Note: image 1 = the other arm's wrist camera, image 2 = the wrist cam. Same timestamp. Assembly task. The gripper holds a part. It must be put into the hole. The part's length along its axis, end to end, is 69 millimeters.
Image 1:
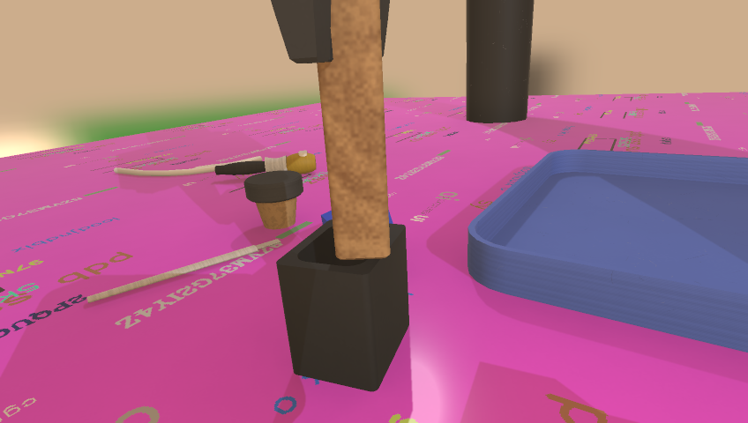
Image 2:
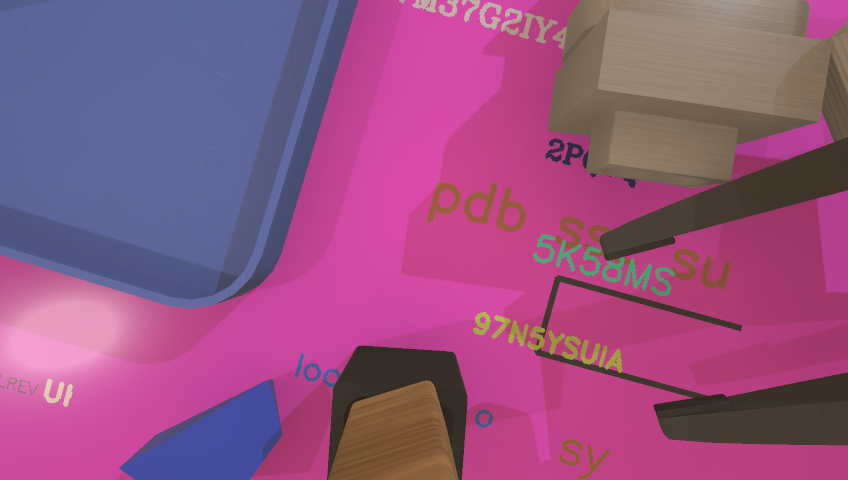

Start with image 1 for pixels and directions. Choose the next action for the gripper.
Swing the part's back end 3 degrees further from the camera, pivoting on its leading end. Twist it 20 degrees clockwise, as seen from its back end. Shift the part 0.0049 m to the left and 0.0023 m further from the camera. Then guide it straight in.
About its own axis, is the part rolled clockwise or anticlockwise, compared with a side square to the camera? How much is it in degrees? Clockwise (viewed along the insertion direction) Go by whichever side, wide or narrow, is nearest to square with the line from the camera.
3 degrees clockwise
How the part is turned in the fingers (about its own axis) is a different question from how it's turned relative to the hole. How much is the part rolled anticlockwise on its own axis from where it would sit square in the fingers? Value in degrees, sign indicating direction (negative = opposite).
20
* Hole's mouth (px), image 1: (345, 242)
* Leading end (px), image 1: (364, 242)
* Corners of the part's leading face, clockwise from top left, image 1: (344, 228), (385, 226), (387, 258), (338, 260)
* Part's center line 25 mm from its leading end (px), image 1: (357, 150)
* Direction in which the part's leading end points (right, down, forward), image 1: [0.05, 0.92, 0.38]
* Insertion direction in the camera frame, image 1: [0.06, 0.94, 0.34]
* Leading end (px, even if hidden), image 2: (398, 417)
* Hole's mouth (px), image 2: (397, 438)
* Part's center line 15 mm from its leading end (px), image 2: (398, 447)
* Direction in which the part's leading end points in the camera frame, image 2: [-0.05, 0.01, 1.00]
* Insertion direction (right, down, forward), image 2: [-0.01, -0.02, 1.00]
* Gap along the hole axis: 0.0006 m
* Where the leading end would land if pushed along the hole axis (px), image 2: (399, 416)
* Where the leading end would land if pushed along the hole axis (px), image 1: (364, 244)
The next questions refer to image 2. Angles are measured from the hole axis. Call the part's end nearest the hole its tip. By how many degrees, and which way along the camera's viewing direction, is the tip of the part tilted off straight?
2° away from the camera
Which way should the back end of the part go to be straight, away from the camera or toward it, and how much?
Away from the camera, 2 degrees.
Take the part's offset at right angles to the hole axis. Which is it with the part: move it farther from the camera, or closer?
Move it farther from the camera, 5.4 mm.
